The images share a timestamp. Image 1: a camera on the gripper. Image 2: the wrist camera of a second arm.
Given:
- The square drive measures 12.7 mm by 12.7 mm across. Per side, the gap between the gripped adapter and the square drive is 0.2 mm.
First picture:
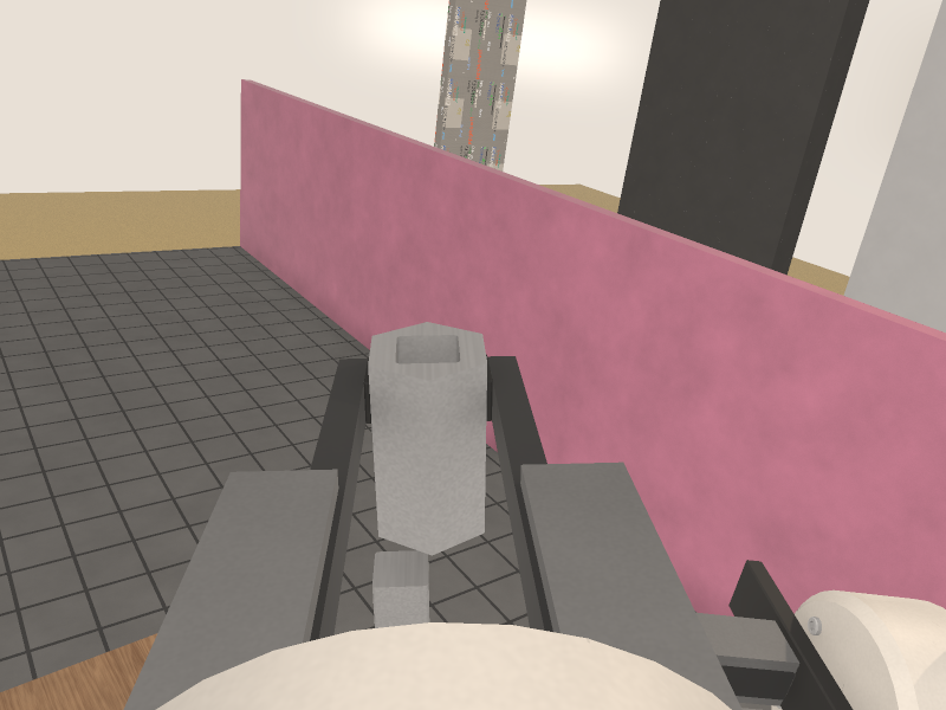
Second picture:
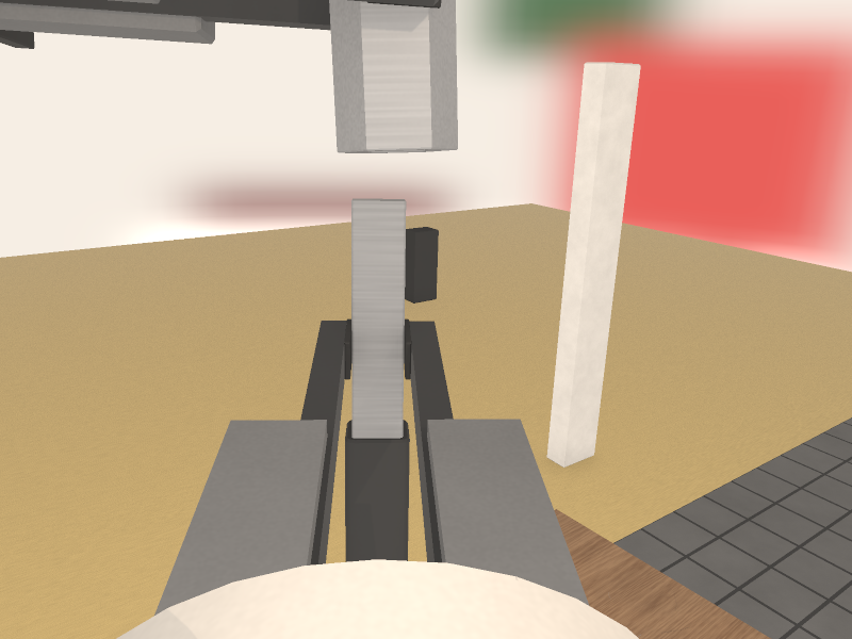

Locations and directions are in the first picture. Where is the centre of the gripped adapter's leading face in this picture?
(431, 516)

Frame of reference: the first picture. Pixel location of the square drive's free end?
(401, 568)

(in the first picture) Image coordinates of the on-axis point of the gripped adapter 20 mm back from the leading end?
(429, 444)

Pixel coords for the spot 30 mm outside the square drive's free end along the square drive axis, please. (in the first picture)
(396, 457)

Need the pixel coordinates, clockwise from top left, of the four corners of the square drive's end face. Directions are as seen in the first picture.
(375, 551), (428, 550), (428, 585), (372, 587)

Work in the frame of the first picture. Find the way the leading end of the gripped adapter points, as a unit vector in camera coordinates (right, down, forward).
[-0.01, 0.89, 0.45]

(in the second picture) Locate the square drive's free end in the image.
(378, 199)

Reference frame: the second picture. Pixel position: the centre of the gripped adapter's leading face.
(397, 151)

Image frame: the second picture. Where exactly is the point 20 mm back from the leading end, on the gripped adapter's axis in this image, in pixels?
(394, 58)

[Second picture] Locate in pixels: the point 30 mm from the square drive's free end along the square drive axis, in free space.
(379, 68)

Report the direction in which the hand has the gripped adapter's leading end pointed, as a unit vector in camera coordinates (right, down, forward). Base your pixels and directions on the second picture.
[0.03, 0.98, 0.21]

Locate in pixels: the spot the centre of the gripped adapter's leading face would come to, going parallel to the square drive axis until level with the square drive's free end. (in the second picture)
(397, 201)

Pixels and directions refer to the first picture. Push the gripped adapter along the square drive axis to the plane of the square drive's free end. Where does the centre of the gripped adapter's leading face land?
(432, 555)

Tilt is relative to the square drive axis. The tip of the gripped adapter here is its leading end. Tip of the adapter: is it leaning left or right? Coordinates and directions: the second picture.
Right.

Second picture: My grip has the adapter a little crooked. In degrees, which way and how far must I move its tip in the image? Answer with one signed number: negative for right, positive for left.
2.7°

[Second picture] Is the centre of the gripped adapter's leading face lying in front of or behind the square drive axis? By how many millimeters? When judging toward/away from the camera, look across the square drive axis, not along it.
7 mm in front

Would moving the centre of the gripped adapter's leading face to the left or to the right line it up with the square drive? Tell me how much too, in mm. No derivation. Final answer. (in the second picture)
4 mm left

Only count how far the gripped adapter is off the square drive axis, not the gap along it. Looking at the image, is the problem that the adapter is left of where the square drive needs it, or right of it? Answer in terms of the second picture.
It's right of it.

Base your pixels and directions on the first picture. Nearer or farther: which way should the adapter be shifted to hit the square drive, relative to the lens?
Nearer

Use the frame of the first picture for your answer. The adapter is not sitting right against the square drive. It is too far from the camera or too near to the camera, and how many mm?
Too far from the camera, by 4 mm.
